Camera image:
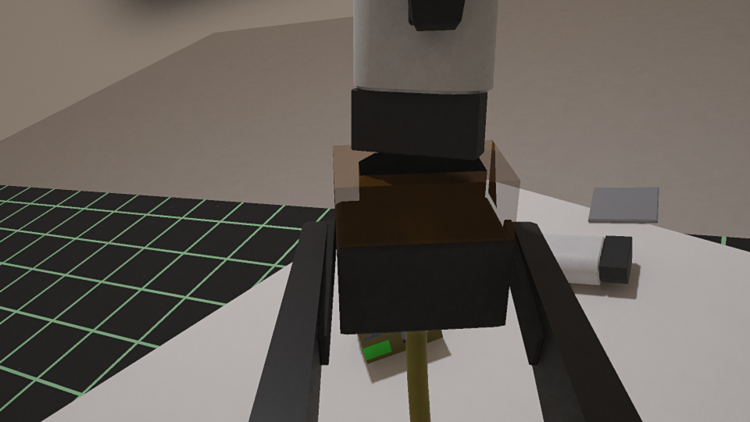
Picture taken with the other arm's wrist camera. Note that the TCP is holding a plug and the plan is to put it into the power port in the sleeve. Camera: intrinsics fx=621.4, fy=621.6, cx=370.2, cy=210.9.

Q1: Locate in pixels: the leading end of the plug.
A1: [420, 149]
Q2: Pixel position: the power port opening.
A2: [419, 161]
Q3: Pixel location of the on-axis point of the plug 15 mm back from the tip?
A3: [422, 69]
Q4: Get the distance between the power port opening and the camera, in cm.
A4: 12.3 cm
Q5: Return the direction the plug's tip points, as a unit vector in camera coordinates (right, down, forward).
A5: [-0.01, 0.96, 0.29]
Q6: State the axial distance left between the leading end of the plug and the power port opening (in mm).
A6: 4
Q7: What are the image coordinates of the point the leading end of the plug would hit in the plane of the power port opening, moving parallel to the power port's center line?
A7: [420, 167]
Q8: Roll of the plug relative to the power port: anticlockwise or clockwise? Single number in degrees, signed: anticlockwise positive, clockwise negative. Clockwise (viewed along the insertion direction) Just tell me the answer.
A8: -25
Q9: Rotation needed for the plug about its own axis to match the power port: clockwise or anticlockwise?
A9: anticlockwise
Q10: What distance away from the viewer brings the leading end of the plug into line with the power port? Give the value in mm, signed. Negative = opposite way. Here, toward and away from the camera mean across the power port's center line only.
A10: 3
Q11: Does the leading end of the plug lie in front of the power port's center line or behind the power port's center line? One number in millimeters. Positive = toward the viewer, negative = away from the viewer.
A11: 3
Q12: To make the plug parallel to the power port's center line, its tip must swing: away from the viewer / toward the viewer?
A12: away
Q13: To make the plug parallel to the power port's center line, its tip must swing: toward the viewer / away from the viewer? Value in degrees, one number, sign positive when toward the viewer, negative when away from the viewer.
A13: -10
